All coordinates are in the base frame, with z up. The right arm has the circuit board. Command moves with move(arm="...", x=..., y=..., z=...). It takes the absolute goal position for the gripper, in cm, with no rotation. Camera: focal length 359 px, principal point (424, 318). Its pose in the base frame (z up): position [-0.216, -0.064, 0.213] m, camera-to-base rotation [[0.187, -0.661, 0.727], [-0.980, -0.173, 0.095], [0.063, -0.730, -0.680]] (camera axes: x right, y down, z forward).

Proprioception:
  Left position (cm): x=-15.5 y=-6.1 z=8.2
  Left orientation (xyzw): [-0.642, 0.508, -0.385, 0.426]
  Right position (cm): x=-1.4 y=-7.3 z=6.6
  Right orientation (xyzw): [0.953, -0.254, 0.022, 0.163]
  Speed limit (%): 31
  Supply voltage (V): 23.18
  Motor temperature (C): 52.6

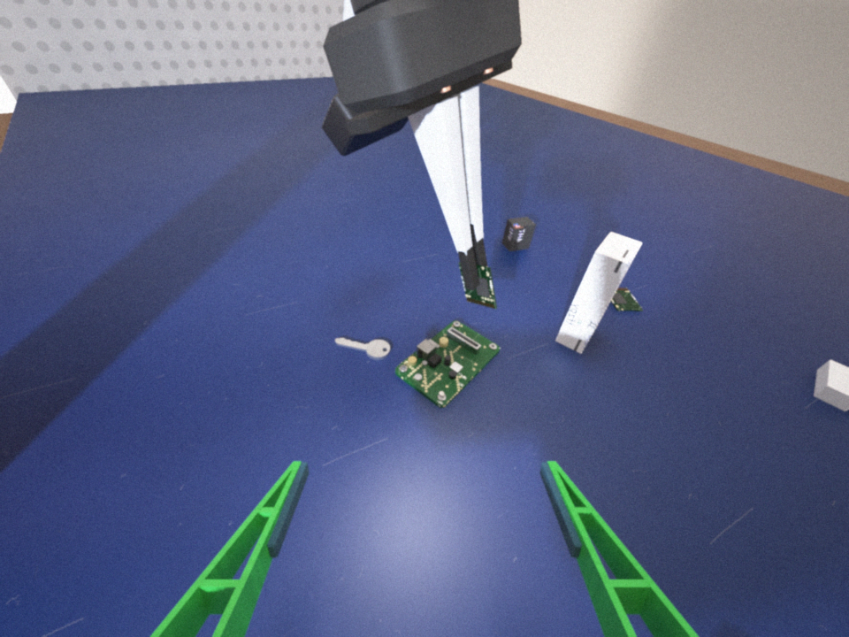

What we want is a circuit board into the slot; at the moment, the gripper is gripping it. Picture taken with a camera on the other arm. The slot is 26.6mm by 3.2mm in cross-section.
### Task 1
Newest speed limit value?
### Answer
31%
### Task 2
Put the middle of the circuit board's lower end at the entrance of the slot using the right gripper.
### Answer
move(arm="right", x=-1.4, y=-6.5, z=3.0)
